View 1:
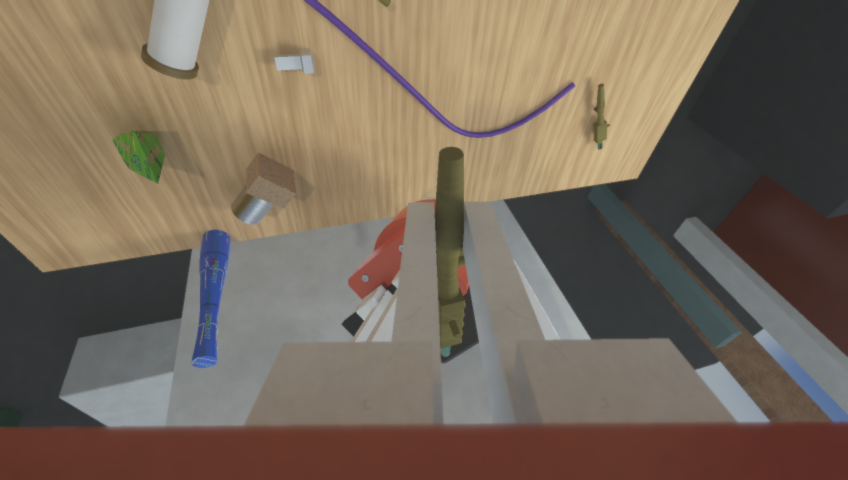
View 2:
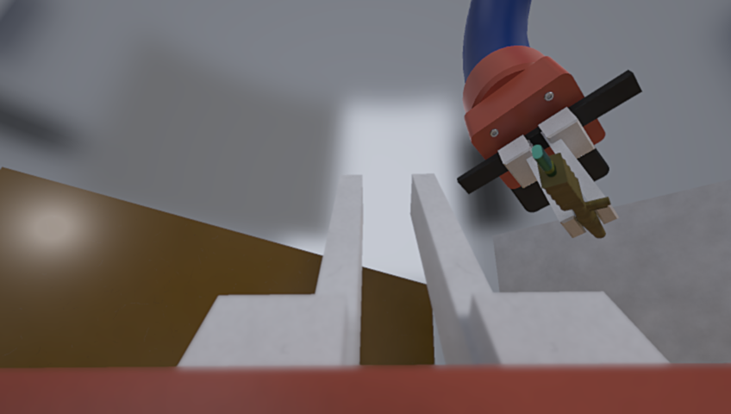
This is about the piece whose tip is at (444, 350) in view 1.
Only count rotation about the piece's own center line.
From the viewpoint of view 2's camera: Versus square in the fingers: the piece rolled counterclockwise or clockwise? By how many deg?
Clockwise, 16°
